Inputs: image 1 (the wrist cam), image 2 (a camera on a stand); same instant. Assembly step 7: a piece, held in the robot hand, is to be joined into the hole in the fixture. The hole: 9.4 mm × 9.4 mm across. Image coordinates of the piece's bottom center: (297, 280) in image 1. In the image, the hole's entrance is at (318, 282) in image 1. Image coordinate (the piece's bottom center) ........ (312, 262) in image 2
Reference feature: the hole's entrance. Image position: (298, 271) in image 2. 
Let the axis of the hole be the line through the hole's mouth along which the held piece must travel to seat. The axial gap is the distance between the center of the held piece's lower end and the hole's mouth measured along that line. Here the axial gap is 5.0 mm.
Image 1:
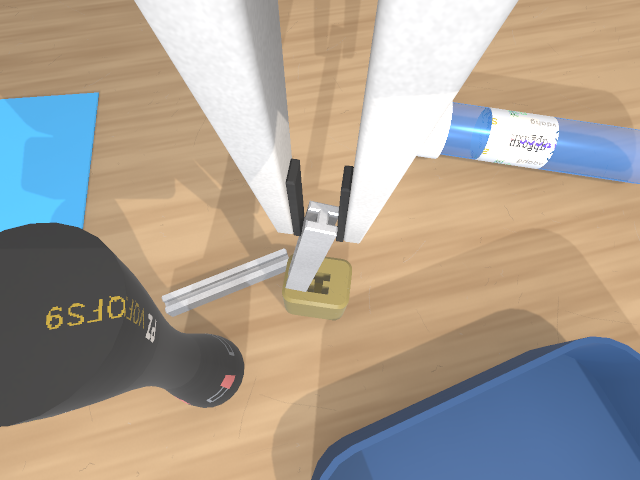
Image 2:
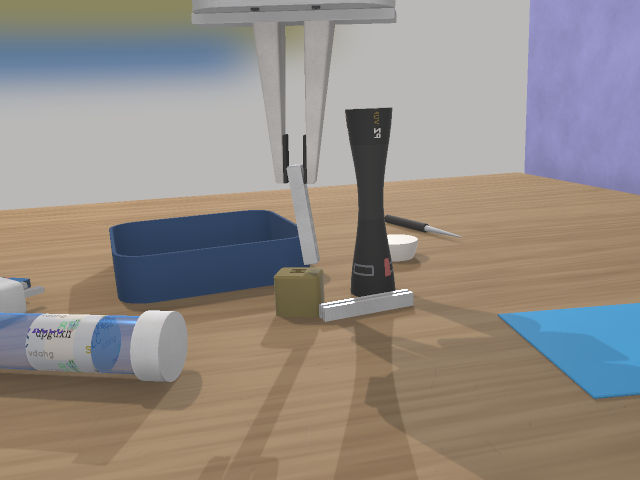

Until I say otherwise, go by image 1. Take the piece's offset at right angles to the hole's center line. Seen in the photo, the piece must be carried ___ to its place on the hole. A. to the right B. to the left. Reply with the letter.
A
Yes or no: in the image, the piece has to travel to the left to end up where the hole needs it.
No
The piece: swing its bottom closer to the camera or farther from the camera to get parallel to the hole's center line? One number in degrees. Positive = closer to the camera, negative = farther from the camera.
0.7
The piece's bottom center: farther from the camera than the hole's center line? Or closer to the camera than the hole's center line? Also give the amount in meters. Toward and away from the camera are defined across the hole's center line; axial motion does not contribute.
0.0007 m closer
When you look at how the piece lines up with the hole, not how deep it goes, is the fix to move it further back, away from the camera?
Yes
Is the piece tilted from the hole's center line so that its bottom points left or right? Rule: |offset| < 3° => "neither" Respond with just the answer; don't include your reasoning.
Left
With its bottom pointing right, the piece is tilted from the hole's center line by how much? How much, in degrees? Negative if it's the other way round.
-7.4
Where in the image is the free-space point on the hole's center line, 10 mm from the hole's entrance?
(319, 275)
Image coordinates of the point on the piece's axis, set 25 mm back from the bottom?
(305, 261)
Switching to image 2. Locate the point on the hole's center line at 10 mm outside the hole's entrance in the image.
(297, 255)
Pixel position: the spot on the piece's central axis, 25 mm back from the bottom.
(305, 224)
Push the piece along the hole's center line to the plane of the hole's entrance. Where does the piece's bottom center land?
(312, 270)
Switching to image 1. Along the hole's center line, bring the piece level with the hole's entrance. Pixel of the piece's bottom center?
(297, 283)
